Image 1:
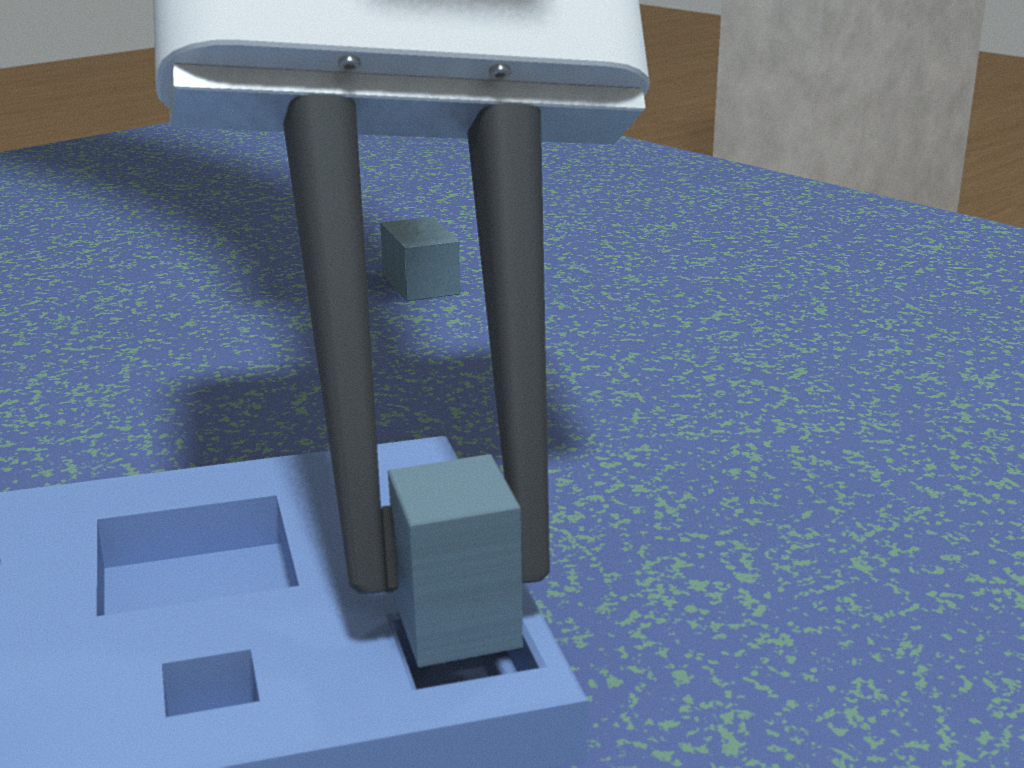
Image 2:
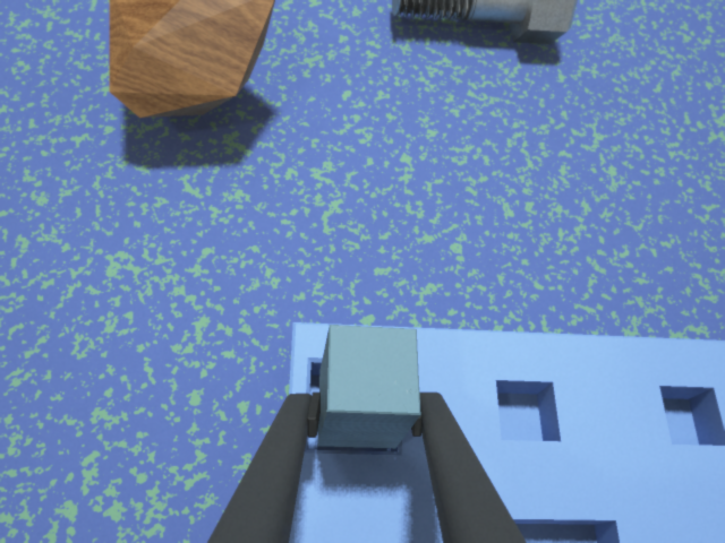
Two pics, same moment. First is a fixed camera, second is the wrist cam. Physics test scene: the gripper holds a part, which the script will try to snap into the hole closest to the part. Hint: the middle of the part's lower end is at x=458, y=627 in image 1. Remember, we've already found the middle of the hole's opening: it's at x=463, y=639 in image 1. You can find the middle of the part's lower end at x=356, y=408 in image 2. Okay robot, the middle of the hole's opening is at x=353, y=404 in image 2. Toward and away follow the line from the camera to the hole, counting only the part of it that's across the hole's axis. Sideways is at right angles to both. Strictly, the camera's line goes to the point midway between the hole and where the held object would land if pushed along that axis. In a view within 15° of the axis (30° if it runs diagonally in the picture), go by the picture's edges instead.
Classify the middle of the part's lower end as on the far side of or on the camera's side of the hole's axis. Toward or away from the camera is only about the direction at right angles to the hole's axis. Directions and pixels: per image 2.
Camera's side
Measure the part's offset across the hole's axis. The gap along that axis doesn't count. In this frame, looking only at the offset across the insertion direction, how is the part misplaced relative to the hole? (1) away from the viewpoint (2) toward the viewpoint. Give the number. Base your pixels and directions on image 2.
2
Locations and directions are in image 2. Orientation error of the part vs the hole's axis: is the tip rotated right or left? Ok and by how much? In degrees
Left, 1°
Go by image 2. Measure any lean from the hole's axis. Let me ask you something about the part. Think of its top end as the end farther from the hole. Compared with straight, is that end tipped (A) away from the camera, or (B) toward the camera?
A
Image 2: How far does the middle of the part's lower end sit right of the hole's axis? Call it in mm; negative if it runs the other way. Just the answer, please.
1.3
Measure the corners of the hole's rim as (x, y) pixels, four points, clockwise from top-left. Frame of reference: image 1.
x=391, y=616, x=506, y=597, x=540, y=664, x=416, y=686
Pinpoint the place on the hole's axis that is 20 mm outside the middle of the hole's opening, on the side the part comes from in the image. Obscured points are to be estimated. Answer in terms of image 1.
x=461, y=558
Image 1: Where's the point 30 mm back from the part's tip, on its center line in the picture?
x=453, y=507
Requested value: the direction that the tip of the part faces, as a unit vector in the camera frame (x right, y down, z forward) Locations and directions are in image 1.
[0.02, 0.89, 0.45]
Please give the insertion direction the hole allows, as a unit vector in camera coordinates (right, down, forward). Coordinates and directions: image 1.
[0.00, 0.91, 0.41]
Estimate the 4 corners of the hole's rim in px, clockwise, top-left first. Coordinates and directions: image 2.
x=311, y=361, x=396, y=364, x=398, y=451, x=307, y=448
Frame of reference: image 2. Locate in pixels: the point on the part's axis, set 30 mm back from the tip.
x=371, y=374
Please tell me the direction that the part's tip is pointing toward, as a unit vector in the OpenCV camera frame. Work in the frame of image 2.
[-0.13, 0.48, 0.87]
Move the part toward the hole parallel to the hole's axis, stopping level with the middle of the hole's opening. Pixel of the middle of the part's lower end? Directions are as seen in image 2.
x=356, y=410
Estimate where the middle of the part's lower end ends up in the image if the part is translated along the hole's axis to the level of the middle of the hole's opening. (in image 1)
x=458, y=635
